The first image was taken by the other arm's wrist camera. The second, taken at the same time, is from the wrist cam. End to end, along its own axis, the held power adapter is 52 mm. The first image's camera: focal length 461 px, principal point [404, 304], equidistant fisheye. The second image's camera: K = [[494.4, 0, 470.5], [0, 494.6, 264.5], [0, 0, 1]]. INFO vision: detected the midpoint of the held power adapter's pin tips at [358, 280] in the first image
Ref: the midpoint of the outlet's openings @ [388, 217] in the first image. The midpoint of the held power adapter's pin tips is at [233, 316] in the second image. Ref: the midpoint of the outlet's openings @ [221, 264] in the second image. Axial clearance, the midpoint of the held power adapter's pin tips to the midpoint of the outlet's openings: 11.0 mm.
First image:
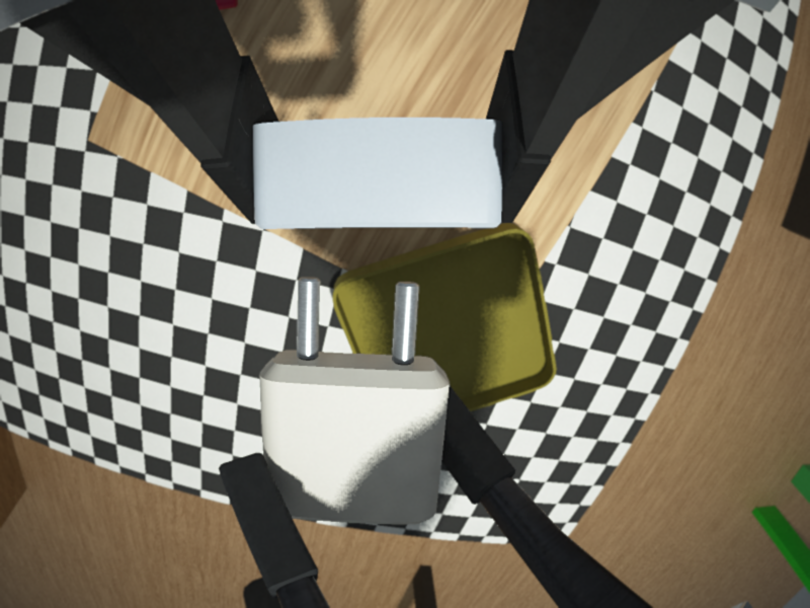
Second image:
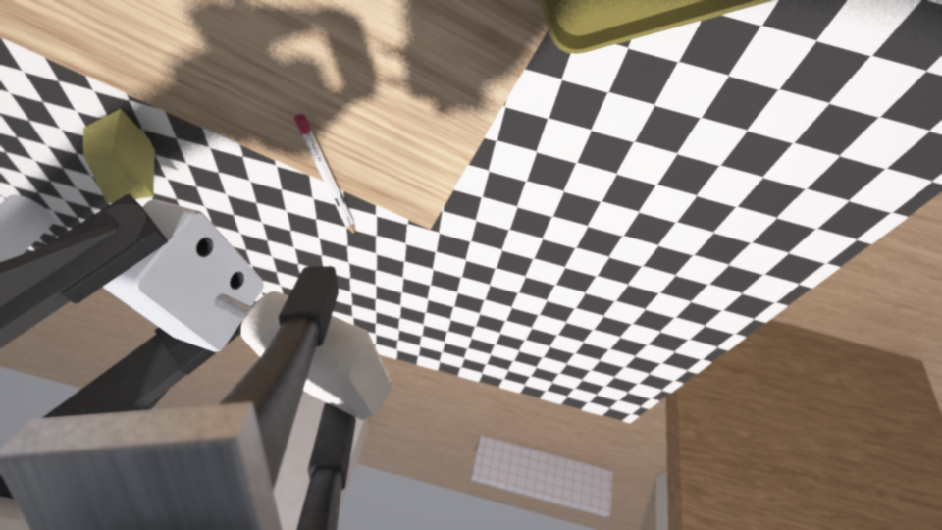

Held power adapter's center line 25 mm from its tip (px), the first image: [353, 402]
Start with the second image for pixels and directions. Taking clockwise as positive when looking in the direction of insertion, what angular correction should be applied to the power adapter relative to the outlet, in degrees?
-3.0°
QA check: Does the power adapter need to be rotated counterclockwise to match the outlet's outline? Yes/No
Yes
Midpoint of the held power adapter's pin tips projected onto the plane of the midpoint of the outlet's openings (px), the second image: [206, 307]
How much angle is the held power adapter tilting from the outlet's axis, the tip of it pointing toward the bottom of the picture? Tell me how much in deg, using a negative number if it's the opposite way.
-6.1
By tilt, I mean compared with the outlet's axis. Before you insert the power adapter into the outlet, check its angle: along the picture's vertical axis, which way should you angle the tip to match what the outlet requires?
Down
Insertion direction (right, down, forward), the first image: [0.00, -0.97, -0.26]
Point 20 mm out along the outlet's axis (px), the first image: [389, 307]
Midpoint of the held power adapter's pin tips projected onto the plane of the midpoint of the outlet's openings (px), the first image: [357, 223]
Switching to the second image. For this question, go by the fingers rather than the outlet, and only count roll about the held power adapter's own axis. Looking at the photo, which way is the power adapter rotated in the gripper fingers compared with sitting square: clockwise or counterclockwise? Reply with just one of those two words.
counterclockwise
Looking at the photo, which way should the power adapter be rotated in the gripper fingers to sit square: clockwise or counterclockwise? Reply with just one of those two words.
clockwise
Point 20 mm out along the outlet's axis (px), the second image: [271, 278]
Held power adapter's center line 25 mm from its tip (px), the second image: [297, 346]
